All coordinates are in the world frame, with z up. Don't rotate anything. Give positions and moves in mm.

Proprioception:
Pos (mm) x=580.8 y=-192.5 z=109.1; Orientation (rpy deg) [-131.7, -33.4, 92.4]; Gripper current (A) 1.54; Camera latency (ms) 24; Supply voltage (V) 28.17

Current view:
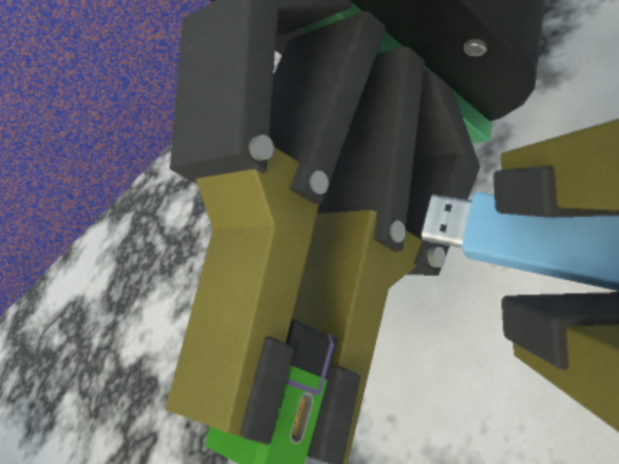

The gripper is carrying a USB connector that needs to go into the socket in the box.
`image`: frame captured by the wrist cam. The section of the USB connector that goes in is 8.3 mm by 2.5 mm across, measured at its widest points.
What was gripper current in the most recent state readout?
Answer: 1.54 A
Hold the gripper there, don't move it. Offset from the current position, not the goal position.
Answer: x=0.0 y=0.0 z=0.0
